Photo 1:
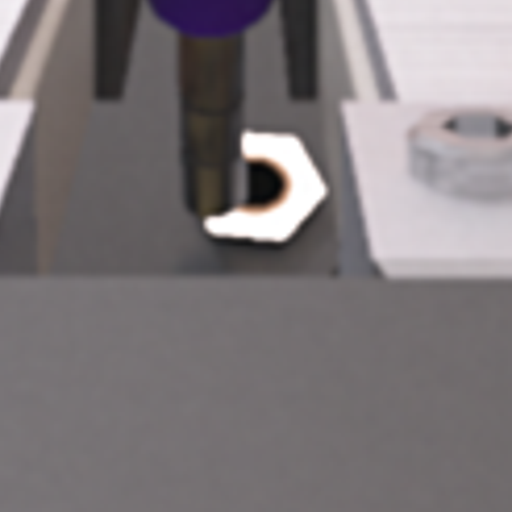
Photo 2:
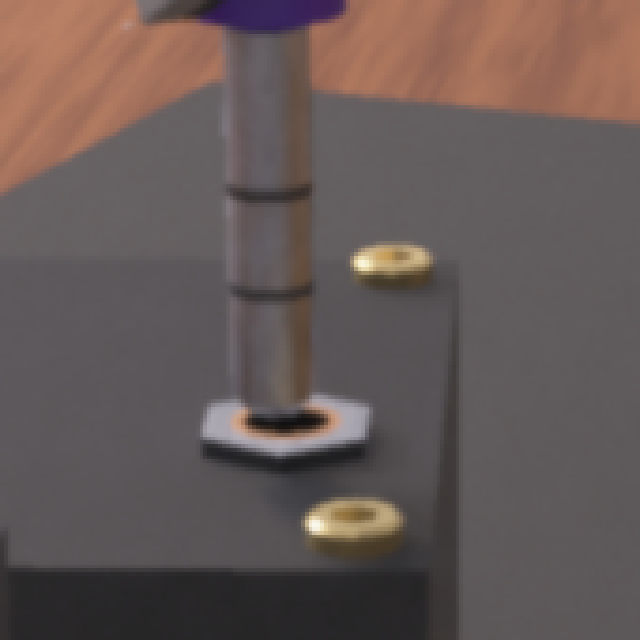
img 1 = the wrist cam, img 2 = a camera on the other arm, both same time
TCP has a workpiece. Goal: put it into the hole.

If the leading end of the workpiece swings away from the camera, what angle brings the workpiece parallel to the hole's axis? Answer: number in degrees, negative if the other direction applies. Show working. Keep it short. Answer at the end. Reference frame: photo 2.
If it were straight, the workpiece would be seen about 71° from end-on
It's seen about 71° from end-on
Its upper end leans 71 - 71 = 0°
Answer: 0

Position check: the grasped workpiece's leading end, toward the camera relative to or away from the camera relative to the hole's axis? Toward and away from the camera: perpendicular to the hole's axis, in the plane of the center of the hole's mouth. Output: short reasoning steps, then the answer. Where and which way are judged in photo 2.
Photo 2: leading end at (273, 405), hole at (286, 421)
Photo 1: leading end at (213, 200), hole at (254, 184)
Let g be the gap along the axis, d the offset away from photo 2's camera, and s the offset to the right in photo 2
s ≈ -0.9 mm
In photo 2 it looks 1.2 mm out along the axis: 0.94 g + 0.34 d = 1.2
In photo 1 it looks -4.1 mm across the axis (right is positive): 0.52 d + 0.85 s = -4.1
Solving: g = 3.6 mm, d = -6.4 mm
Answer: Toward

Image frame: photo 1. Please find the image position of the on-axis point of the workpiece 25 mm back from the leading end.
(211, 27)

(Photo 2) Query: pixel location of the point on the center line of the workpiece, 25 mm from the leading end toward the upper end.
(267, 78)

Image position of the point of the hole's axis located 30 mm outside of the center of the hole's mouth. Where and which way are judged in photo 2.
(279, 37)

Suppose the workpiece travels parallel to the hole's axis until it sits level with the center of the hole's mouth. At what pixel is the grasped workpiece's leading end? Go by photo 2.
(274, 450)

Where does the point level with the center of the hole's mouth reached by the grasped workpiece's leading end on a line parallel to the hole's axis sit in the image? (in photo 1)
(213, 222)

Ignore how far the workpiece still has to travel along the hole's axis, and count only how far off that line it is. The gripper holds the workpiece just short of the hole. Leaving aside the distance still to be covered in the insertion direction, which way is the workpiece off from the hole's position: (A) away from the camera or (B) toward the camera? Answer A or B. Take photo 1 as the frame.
B
